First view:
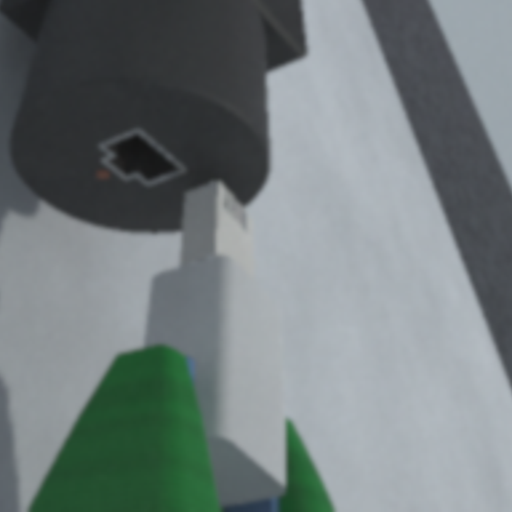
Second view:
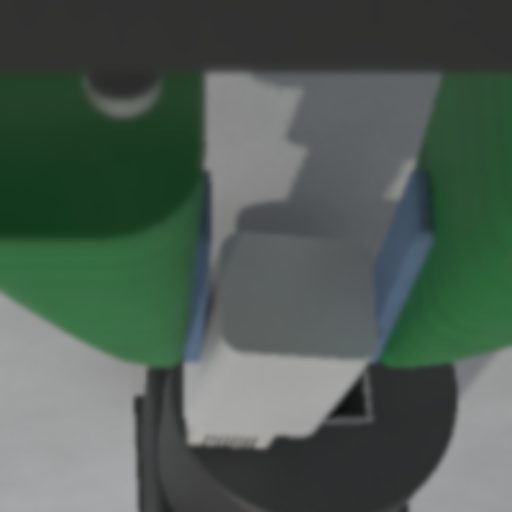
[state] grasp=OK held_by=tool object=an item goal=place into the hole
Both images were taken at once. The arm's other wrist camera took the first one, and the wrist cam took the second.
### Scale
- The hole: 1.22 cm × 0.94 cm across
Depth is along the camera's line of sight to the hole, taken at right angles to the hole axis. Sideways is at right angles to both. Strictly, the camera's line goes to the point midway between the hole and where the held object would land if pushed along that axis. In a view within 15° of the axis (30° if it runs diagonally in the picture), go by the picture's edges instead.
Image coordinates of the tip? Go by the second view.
(226, 424)
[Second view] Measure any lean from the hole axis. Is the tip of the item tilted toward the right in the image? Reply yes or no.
no
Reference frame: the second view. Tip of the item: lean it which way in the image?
Right
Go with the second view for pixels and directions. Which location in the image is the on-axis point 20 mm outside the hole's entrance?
(359, 330)
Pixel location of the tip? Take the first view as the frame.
(219, 205)
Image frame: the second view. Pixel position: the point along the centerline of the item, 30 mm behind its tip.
(280, 329)
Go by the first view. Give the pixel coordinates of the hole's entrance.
(143, 157)
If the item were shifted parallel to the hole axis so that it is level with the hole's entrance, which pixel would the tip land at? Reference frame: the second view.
(224, 429)
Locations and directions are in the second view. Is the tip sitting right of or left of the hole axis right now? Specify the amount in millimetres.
left, 12 mm
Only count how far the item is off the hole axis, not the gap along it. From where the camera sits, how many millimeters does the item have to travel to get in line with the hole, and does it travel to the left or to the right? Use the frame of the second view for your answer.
12 mm, to the right
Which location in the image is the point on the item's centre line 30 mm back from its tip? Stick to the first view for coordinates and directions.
(212, 403)
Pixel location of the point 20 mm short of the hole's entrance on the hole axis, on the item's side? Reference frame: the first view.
(129, 282)
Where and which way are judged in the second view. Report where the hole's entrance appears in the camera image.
(325, 396)
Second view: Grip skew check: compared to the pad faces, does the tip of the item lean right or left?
left
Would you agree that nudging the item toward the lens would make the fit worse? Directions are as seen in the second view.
Yes
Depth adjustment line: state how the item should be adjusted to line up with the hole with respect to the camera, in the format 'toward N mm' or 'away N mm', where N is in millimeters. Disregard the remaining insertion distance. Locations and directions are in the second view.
away 11 mm
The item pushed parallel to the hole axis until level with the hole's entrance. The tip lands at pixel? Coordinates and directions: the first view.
(220, 194)
